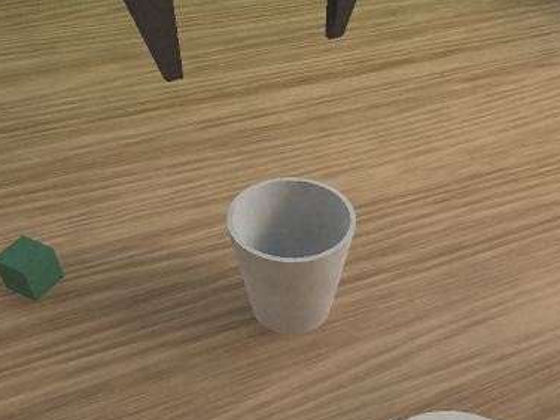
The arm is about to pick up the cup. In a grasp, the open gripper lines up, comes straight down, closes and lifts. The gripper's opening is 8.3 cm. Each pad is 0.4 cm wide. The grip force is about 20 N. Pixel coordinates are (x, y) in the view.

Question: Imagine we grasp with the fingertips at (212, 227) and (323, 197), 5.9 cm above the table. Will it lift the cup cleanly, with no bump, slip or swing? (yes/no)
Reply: no
